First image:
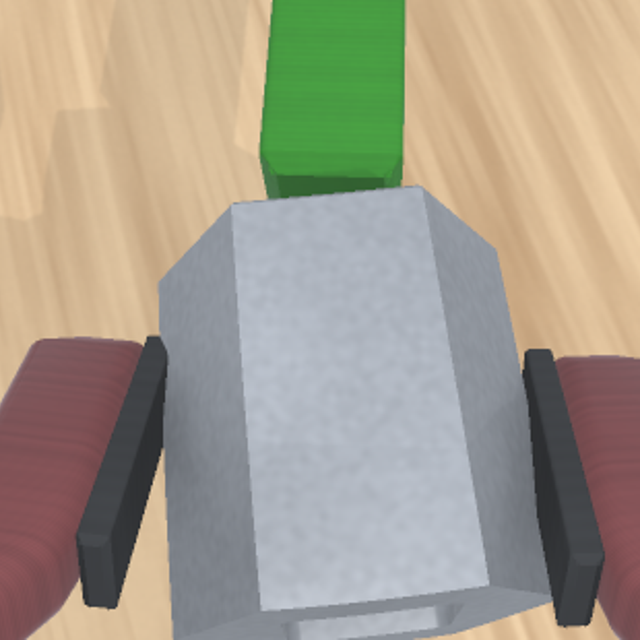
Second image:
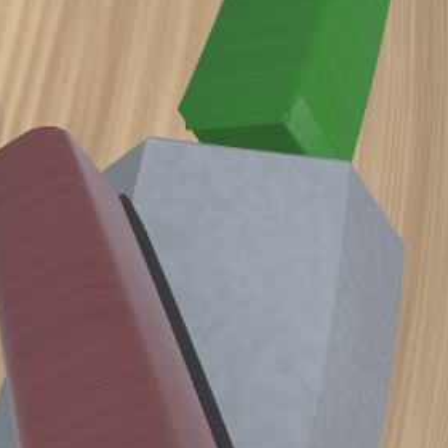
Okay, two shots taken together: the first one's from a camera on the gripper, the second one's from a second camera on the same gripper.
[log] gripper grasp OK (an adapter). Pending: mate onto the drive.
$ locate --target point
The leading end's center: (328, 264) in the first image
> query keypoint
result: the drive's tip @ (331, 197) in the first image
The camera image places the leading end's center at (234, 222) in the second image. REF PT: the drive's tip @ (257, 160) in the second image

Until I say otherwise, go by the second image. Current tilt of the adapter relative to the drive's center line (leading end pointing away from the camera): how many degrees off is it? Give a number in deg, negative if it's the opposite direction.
-3

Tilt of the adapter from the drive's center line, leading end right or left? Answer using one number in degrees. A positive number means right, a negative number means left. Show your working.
Leading end at (234, 222)
10 mm back along its center line: (202, 373)
If it were straight, that would be at (173, 362)
The difference has a component of 30.8 px right
At about 16.68 px/mm, that's 30.8 / 16.68 = 1.8 mm
Its rear end leans asin(1.8 / 10) = 10° that way, so its leading end points left
Answer: -10

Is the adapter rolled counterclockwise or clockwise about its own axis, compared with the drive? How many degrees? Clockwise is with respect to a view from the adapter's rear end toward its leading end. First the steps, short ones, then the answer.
Across its leading end, its midline runs from (108, 233) to (381, 203)
Matched to the drive, that would run from (109, 234) to (379, 201)
So it's rolled about 1° clockwise
Answer: Clockwise, 1 degree
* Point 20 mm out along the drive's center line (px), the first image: (315, 488)
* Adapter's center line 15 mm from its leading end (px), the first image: (353, 479)
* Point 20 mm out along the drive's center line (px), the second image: (135, 439)
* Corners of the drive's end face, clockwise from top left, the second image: (183, 126), (287, 117), (330, 192), (231, 195)
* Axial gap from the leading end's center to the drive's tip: 4.9 mm
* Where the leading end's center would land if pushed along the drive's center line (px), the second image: (258, 159)
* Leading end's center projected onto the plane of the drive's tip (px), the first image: (331, 196)
